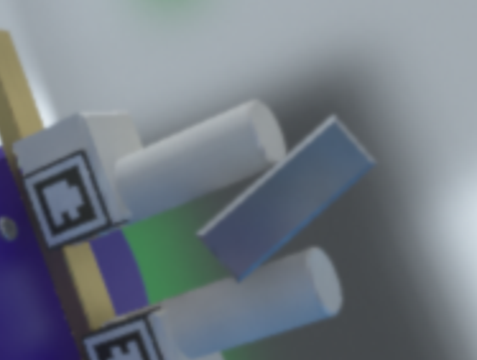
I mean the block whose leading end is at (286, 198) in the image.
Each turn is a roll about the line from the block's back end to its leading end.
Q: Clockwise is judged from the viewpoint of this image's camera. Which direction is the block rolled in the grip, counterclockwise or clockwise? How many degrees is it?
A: counterclockwise, 20 degrees

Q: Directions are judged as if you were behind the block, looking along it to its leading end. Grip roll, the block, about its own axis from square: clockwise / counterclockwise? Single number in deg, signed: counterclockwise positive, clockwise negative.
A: -20

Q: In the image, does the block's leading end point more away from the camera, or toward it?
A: toward

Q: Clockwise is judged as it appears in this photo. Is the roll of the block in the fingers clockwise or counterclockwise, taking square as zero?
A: counterclockwise

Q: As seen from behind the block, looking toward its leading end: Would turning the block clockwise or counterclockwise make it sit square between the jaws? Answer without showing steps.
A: counterclockwise
